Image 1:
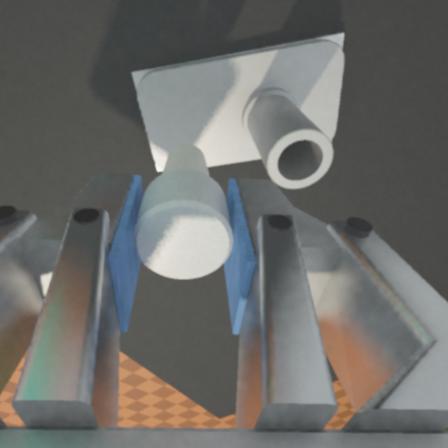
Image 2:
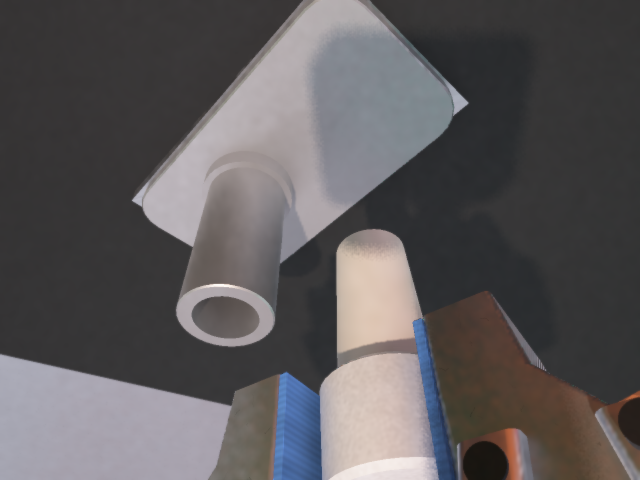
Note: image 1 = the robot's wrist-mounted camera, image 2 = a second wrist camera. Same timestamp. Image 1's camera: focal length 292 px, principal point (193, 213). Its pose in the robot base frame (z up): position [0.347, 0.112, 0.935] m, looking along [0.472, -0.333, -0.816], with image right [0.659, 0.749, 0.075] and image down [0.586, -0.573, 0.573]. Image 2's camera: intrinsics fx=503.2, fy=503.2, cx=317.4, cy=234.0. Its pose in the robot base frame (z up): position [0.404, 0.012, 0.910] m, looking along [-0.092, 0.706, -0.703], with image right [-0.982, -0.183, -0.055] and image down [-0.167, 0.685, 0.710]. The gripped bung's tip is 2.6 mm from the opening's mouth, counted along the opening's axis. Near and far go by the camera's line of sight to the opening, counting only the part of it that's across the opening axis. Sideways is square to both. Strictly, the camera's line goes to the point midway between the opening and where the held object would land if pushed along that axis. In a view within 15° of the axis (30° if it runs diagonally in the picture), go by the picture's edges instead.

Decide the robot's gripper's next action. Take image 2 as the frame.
Swing the gripped bung's rear end 2 degrees to the near side, pivoting on its leading end. Shift the gripped bung 31.1 mm left and 27.2 mm to the far side. Then guide it straight in.
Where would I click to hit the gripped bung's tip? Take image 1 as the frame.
(186, 162)
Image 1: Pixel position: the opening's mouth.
(299, 161)
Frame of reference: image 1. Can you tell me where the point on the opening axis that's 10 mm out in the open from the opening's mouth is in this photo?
(308, 174)
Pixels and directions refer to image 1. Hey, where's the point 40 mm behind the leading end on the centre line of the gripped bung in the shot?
(183, 228)
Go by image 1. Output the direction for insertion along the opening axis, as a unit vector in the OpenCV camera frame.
[-0.01, -0.58, 0.81]
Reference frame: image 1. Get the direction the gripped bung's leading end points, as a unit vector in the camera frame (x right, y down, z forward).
[-0.01, -0.54, 0.84]
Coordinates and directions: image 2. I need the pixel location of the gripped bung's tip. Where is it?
(370, 253)
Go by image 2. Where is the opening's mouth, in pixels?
(225, 318)
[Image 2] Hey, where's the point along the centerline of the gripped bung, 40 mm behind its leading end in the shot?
(396, 449)
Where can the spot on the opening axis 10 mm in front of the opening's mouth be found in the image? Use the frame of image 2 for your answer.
(219, 353)
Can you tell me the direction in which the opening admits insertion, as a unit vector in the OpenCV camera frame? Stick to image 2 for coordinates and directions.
[0.01, -0.67, 0.74]
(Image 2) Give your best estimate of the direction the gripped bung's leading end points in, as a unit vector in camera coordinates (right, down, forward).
[-0.02, -0.70, 0.71]
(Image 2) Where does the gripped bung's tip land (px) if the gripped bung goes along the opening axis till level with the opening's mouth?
(369, 244)
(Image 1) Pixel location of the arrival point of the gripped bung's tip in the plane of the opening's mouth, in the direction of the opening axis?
(186, 159)
